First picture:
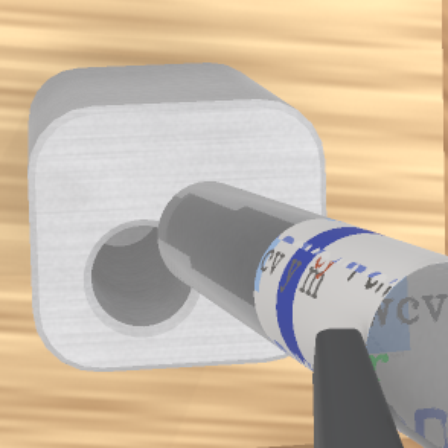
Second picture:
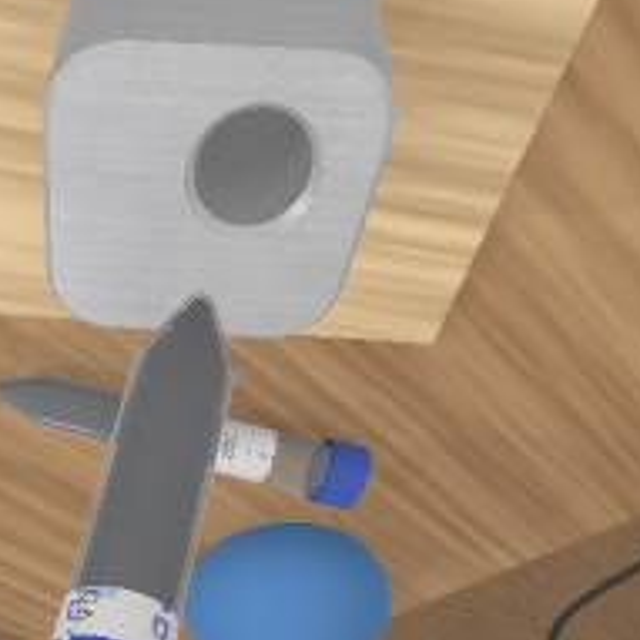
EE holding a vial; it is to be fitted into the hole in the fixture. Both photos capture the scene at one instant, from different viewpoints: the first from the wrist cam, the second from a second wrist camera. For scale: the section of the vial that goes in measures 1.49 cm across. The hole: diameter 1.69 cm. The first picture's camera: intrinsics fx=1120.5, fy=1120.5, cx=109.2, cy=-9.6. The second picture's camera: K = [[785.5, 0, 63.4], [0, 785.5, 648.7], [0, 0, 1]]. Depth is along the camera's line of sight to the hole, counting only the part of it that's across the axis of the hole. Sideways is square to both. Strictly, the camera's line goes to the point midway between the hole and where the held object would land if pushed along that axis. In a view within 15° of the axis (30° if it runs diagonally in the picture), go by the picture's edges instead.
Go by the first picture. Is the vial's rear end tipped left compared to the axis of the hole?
no
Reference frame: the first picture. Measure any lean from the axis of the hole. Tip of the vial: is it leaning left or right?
Left.
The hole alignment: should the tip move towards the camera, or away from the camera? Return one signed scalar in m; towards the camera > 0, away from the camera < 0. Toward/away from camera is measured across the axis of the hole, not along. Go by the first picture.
-0.010
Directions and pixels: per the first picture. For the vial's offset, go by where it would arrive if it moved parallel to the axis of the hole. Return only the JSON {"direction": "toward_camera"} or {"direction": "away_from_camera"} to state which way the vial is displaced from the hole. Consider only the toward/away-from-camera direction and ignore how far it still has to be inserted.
{"direction": "toward_camera"}
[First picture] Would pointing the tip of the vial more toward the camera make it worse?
No
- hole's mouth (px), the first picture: (143, 278)
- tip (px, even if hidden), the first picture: (182, 221)
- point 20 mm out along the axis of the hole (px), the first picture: (157, 321)
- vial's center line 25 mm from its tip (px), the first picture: (234, 247)
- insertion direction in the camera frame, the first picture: [-0.07, -0.05, 1.00]
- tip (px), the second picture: (201, 302)
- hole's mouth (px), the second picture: (252, 176)
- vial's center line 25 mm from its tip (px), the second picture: (168, 433)
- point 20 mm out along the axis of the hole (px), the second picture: (252, 263)
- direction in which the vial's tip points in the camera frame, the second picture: [0.25, -0.90, 0.36]
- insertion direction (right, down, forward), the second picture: [0.12, -0.87, 0.48]
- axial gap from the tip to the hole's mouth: 0.012 m
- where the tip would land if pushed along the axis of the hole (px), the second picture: (204, 252)
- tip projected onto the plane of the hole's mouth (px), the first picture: (172, 202)
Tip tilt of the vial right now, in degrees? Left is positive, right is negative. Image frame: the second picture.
-9.0°
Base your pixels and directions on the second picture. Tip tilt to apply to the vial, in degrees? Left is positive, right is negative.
+9.0°
